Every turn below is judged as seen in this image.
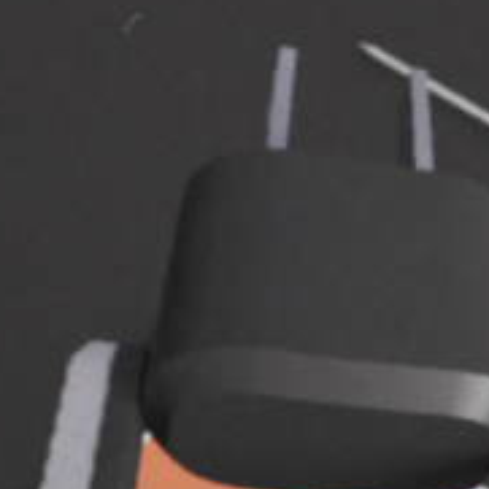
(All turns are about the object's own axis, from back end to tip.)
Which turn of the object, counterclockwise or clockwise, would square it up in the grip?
Counterclockwise

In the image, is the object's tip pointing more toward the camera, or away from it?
Away
